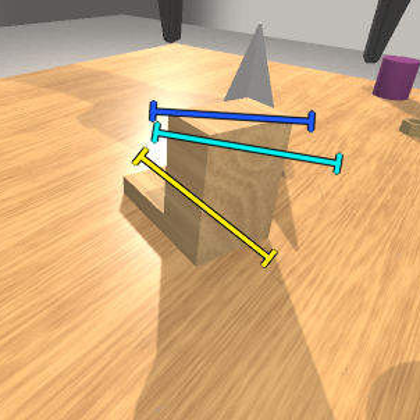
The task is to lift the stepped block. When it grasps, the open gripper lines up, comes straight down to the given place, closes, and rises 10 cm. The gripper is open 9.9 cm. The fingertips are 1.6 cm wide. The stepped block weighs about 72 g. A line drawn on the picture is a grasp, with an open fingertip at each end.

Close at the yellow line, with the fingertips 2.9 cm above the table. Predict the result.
It's held firmly, and lifts cleanly.
